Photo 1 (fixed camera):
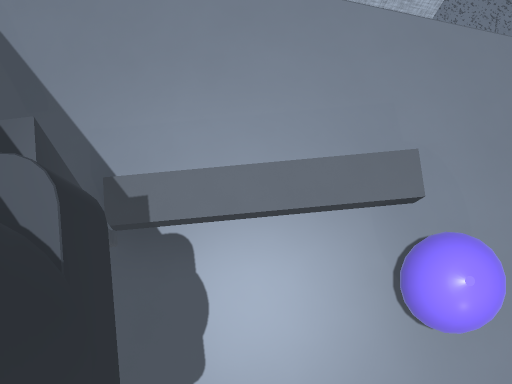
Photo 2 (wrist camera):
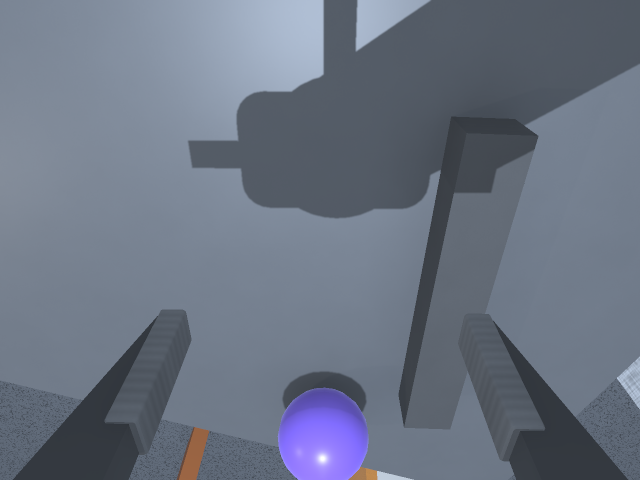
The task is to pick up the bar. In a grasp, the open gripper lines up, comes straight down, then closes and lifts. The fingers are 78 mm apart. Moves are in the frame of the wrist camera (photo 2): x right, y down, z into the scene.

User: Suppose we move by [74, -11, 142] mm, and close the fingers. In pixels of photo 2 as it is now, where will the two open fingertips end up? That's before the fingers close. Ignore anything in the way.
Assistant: [378, 261] and [504, 262]

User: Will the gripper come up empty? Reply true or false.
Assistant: false

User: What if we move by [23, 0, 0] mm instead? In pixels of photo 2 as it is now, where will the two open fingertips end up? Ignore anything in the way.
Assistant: [268, 325] and [540, 329]

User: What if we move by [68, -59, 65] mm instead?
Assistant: [389, 161] and [567, 163]

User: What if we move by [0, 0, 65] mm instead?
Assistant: [234, 295] and [411, 298]

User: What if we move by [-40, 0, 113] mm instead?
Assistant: [179, 284] and [320, 286]
